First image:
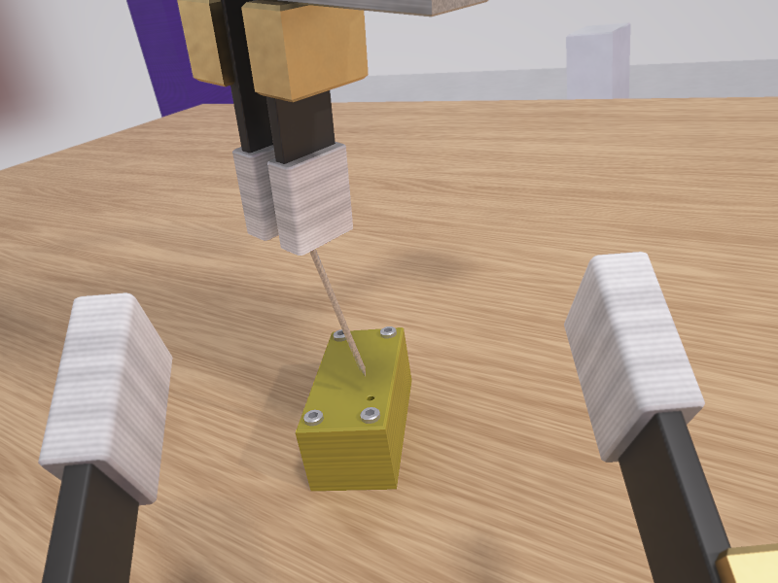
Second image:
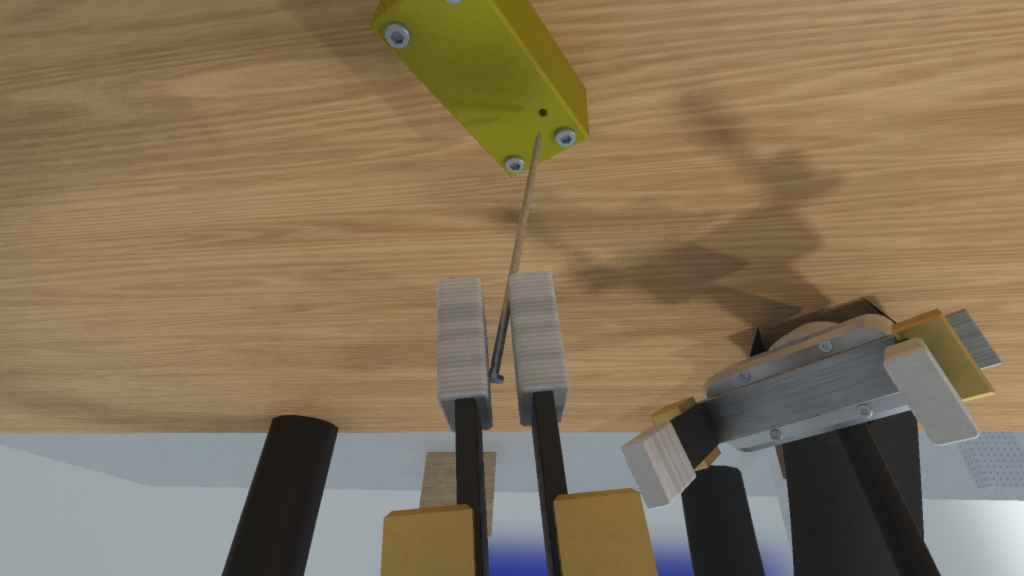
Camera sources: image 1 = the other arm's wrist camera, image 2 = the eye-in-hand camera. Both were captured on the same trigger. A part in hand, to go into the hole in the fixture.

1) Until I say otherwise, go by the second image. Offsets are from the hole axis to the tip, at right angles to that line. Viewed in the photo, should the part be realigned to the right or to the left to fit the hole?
Right

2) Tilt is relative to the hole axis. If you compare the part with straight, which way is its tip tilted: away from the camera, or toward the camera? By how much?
Toward the camera, 7 degrees

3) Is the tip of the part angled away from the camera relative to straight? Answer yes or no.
no

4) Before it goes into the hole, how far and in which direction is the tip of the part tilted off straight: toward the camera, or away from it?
7° toward the camera

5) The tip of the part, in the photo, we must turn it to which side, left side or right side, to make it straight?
left
